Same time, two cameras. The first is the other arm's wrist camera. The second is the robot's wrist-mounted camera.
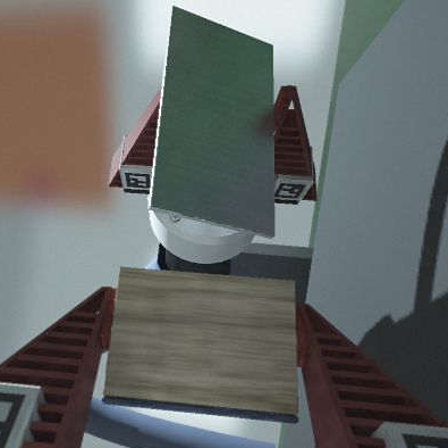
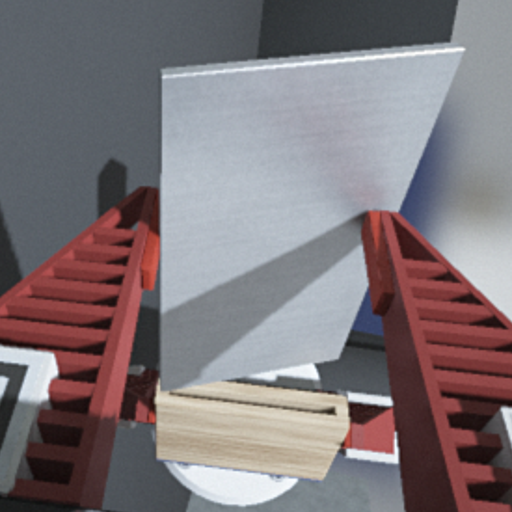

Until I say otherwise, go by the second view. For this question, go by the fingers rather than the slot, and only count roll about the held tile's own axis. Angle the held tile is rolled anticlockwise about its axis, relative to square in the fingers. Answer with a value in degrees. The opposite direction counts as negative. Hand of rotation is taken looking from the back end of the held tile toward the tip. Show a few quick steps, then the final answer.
Across its tip, its midline runs from (160, 388) to (336, 355)
Square in the fingers, that would run from (159, 360) to (343, 382)
So it's rolled about 18° anticlockwise
Final answer: +18

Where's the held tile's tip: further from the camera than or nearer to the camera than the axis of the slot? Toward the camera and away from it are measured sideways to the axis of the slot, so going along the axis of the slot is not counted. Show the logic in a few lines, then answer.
The second view: tip at (250, 371), slot at (251, 400)
The first view: tip at (214, 224), slot at (204, 278)
Let g be the gap along the axis, d the offset away from the second view's camera, and s the offset to the right in the second view
s ≈ -1.8 mm
In the second view it looks 6.3 mm out along the axis: 0.45 g + 0.89 d + 0.01 s = 6.3
In the first view it looks 18.2 mm out along the axis: 0.95 g + 0.32 d - 0.03 s = 18.2
Solving: g = 20.1 mm, d = -3.1 mm
Final answer: Nearer

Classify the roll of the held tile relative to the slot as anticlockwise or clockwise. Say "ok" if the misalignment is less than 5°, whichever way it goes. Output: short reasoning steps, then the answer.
Across its tip, its midline runs from (160, 388) to (336, 355)
Matched to the slot, that would run from (159, 360) to (343, 382)
So it's rolled about 18° anticlockwise
Final answer: Anticlockwise
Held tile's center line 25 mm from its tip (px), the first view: (217, 160)
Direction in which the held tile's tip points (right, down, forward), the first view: [-0.09, 0.95, -0.30]
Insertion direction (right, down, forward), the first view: [-0.09, 0.95, -0.30]
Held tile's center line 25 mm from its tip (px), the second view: (262, 314)
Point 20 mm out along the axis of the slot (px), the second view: (260, 363)
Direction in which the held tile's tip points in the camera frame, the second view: [-0.03, 0.74, 0.67]
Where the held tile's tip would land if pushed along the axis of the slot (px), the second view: (242, 408)
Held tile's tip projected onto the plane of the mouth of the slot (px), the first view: (211, 281)

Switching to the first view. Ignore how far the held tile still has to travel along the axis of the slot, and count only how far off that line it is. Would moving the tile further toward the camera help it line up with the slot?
Yes

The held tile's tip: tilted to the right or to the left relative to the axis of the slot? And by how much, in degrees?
0°
